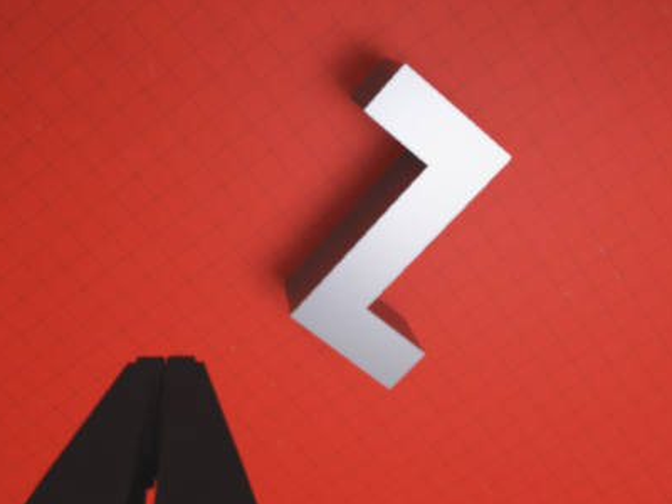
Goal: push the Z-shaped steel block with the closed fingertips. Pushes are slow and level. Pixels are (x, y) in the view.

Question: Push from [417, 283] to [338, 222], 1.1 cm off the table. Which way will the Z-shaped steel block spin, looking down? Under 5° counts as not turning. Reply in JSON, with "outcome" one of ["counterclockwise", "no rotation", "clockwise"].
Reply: {"outcome": "clockwise"}
